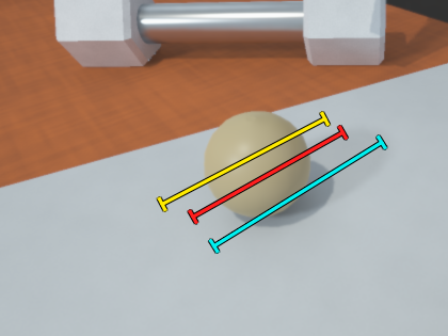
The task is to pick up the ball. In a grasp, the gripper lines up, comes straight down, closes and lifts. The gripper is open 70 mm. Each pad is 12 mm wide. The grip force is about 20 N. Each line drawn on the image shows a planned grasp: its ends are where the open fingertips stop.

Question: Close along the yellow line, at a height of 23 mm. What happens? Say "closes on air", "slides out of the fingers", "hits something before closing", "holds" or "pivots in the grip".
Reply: holds
